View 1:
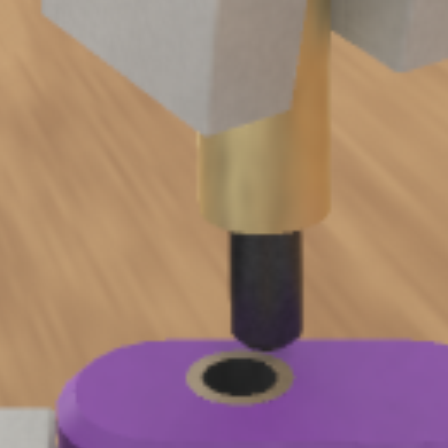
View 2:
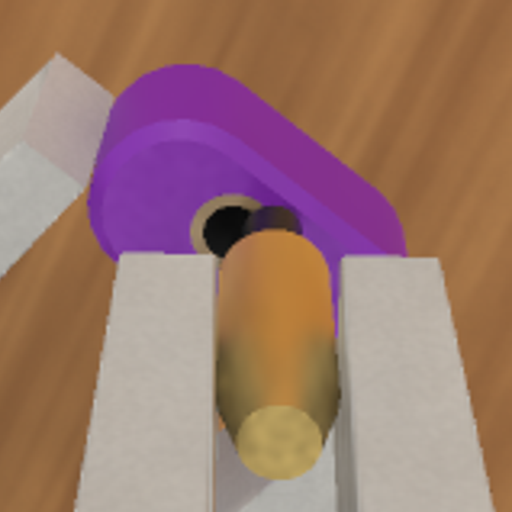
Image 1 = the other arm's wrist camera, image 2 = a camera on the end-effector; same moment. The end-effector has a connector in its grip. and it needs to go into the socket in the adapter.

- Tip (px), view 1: (267, 339)
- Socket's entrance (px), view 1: (240, 377)
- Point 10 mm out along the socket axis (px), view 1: (239, 258)
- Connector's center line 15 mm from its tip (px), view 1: (264, 157)
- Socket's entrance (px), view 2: (233, 232)
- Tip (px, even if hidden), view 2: (272, 228)
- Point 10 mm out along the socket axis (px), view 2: (231, 282)
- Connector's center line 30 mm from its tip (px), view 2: (277, 387)
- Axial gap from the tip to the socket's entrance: 1.5 mm
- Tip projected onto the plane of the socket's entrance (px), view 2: (272, 222)
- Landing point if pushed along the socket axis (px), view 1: (267, 355)

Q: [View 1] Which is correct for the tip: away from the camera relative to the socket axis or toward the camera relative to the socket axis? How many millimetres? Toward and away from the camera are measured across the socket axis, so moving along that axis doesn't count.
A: Away, 3.3 mm

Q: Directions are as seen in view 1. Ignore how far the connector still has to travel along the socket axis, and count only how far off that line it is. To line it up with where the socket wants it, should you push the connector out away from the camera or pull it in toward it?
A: Pull in

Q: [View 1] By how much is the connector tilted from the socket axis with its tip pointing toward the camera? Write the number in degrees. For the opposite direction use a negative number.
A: 1

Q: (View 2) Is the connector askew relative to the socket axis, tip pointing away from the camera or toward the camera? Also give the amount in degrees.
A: Away, 2 degrees

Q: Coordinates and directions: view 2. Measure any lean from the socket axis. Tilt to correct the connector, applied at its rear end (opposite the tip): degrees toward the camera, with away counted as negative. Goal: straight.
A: -2°
